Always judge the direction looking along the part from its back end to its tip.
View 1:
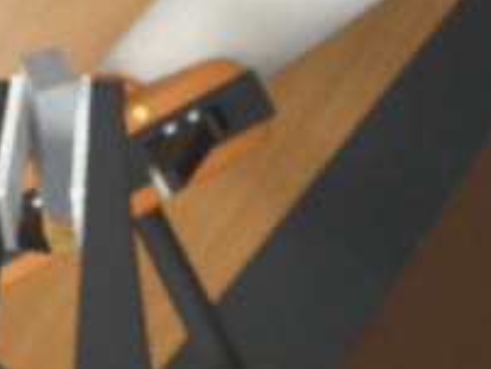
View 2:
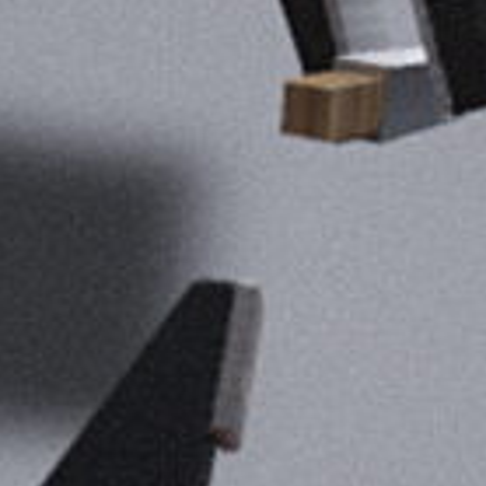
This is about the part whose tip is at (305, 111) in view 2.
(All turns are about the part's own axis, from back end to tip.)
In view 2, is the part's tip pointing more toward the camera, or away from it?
toward
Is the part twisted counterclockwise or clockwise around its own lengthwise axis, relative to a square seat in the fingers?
counterclockwise
